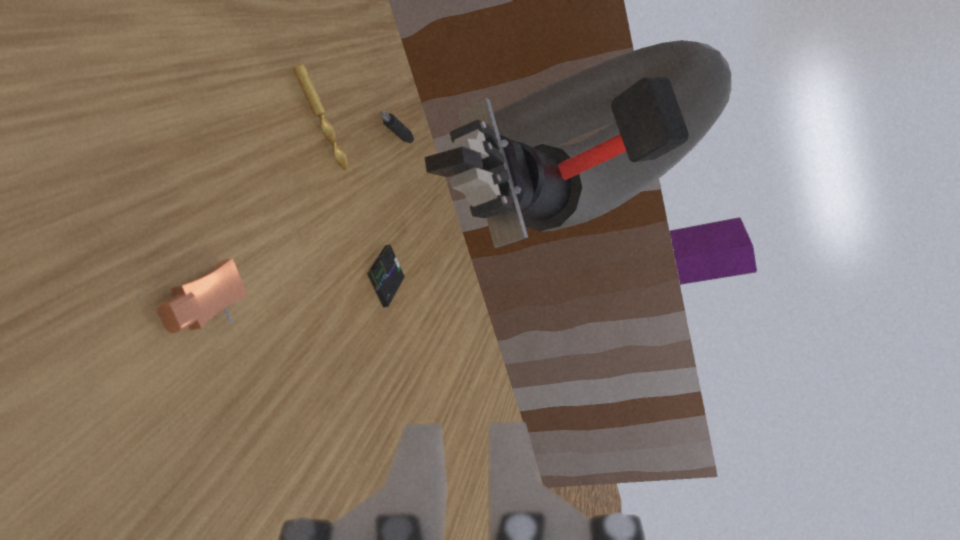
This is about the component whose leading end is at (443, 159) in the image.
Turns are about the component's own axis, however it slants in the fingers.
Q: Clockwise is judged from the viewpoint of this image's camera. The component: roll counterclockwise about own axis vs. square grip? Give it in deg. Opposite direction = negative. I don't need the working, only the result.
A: -7
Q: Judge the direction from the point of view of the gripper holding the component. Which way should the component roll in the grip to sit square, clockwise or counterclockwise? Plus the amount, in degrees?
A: Clockwise, 7°
